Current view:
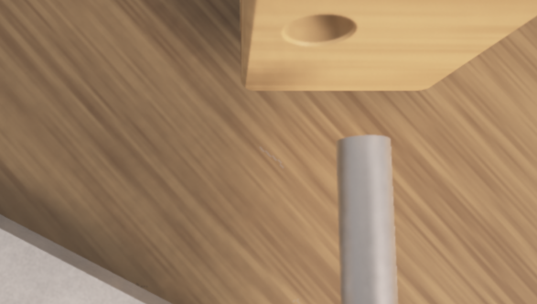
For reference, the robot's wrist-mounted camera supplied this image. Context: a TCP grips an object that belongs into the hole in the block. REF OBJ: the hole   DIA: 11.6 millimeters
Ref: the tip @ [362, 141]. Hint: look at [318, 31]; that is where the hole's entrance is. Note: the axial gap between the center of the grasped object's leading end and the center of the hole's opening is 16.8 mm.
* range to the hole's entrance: 7.9 cm
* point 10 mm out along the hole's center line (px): [320, 89]
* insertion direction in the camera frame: [-0.02, -1.00, 0.09]
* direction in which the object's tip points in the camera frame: [-0.01, -0.99, 0.12]
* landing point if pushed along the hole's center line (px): [359, 54]
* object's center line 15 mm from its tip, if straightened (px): [366, 220]
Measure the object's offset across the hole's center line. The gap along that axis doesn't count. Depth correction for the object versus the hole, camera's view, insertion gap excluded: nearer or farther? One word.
nearer
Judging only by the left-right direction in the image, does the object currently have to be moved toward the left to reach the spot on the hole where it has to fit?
Yes
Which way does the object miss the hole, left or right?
right
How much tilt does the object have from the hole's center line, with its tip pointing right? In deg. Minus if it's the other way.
0
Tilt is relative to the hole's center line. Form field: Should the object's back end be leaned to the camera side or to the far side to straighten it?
The back end should be leaned 2° to the far side.
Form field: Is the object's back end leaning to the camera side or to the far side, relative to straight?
The back end leans 2° to the camera side.
